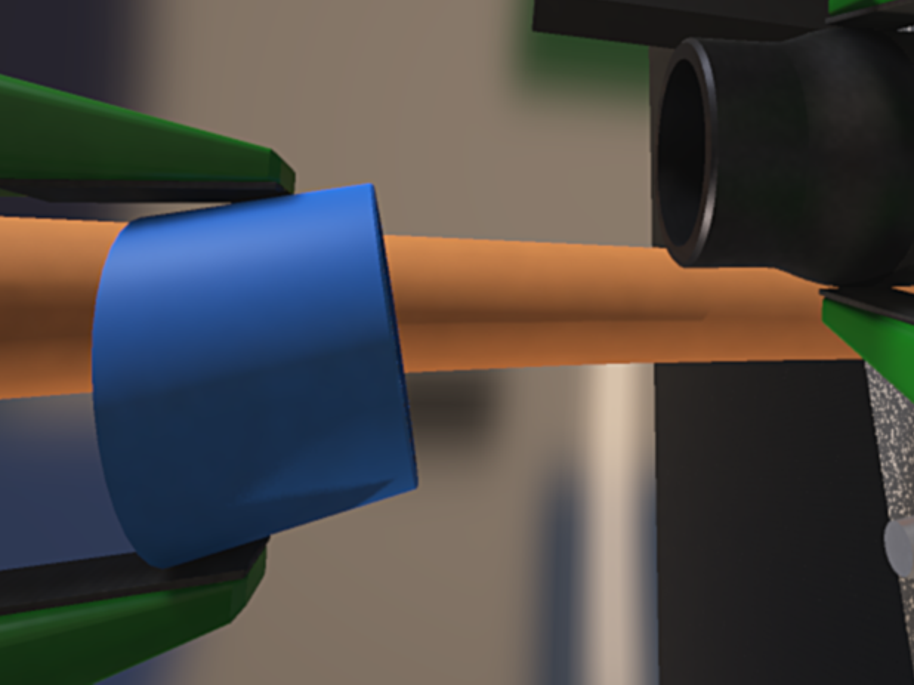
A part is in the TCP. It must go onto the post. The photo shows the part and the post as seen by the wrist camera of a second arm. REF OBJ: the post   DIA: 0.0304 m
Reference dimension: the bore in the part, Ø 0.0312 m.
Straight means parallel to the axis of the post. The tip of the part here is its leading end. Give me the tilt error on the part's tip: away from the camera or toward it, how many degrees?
Away from the camera, 9.0°

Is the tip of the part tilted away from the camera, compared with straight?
Yes

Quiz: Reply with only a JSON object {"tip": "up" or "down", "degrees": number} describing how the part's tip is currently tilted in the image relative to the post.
{"tip": "up", "degrees": 10.8}

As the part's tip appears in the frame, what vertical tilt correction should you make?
Tip tilted down

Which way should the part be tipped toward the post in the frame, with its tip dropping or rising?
dropping

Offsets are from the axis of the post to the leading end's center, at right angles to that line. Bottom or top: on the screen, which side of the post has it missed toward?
bottom

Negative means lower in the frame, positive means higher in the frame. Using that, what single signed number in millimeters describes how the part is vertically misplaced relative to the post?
-22.1 mm

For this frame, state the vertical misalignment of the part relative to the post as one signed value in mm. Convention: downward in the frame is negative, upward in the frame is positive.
-22.1 mm
